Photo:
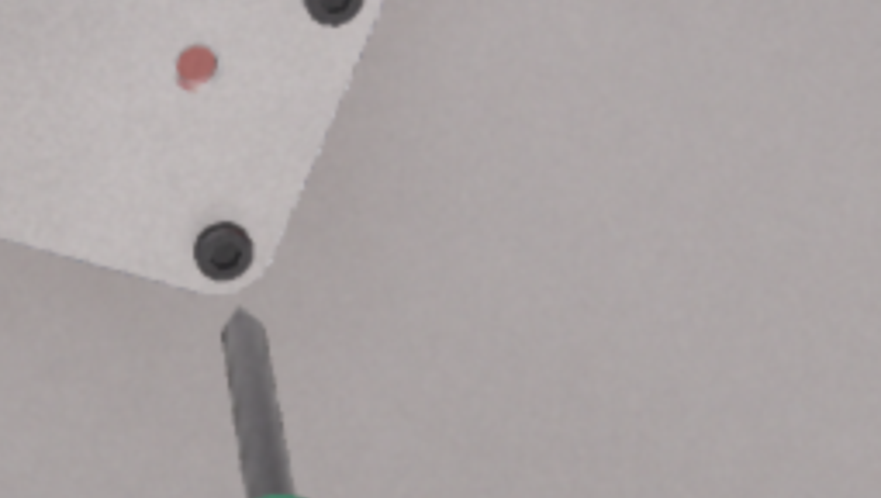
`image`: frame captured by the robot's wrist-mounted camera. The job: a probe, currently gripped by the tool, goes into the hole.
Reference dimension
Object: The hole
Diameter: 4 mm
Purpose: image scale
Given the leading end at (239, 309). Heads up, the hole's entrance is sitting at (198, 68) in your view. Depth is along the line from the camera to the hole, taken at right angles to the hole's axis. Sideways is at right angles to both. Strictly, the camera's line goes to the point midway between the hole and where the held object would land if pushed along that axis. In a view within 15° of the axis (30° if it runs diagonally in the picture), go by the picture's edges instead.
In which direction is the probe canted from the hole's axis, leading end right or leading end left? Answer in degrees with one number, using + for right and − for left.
5

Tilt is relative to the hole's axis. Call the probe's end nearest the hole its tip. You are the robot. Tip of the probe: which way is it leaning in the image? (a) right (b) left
a

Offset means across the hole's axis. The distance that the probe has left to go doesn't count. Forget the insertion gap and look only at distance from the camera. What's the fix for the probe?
Move it toward the camera.

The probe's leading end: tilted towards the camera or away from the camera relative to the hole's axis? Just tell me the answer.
Away

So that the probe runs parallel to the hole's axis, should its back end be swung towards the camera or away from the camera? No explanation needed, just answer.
Away
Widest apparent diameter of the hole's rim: 42 px
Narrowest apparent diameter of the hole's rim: 37 px
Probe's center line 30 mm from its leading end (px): (267, 476)
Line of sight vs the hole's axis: 25 degrees
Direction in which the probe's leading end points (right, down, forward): [-0.08, -0.31, 0.95]
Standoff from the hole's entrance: 40.7 mm
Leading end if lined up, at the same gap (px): (291, 258)
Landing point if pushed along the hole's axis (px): (154, 111)
